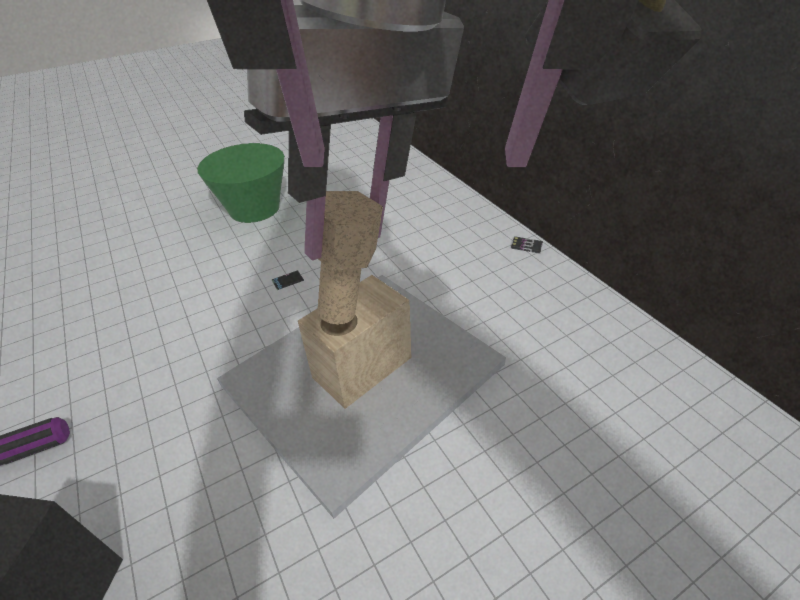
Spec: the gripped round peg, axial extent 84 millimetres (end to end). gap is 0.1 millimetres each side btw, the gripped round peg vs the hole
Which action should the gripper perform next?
Swing the gripped round peg's top 12 deg left, pivoting on its tip. Move the gripped round peg 0.11 cm closer to the camera. Then guide it straight in.
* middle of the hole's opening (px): (339, 322)
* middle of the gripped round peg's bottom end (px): (336, 311)
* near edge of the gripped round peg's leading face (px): (338, 324)
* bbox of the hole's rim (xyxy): [320, 309, 357, 335]
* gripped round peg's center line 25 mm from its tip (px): (339, 283)
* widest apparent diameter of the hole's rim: 37 px
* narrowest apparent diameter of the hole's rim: 26 px
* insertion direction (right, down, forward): [0.04, 0.73, 0.68]
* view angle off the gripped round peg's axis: 48 deg
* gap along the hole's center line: 1.01 cm
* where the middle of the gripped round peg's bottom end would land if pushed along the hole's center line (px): (338, 321)
